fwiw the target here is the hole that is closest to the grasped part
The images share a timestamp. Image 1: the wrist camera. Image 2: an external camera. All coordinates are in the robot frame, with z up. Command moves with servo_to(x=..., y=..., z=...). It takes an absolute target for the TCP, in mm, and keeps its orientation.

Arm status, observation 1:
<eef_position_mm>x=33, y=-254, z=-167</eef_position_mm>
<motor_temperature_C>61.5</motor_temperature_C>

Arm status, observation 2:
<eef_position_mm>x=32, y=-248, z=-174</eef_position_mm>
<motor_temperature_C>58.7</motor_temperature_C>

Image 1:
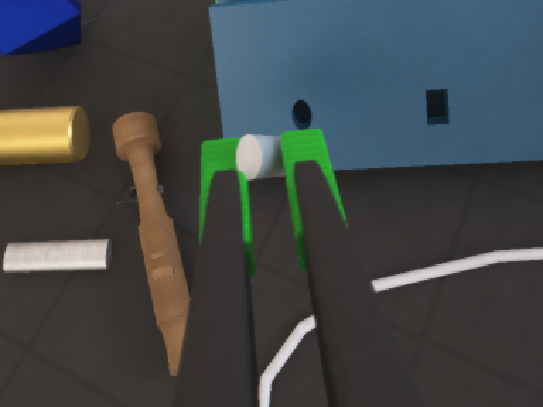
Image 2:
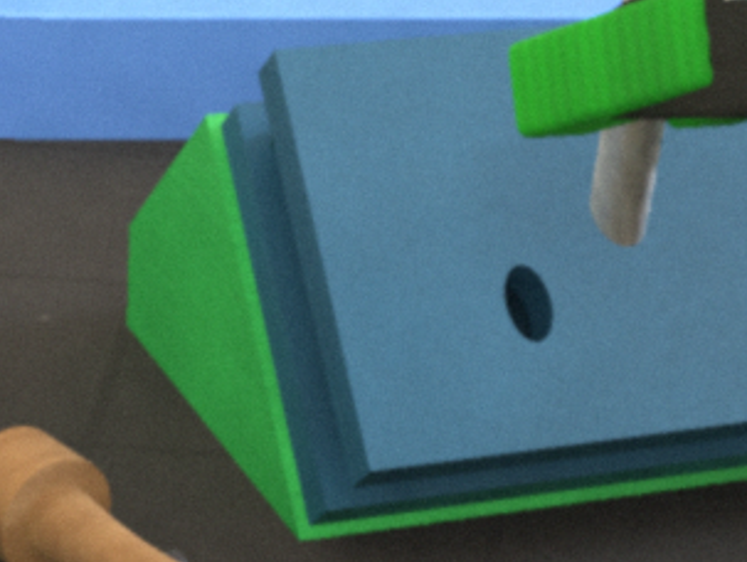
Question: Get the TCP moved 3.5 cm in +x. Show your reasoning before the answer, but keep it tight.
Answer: Now at x=32, y=-248, z=-174
Move by x=35, y=0, z=0
x: 32 + 35 = 67
y: -248 + 0 = -248
z: -174 + 0 = -174
So: servo_to(x=67, y=-248, z=-174)
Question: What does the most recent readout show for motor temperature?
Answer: 58.7 C
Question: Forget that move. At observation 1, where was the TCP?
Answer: x=33, y=-254, z=-167
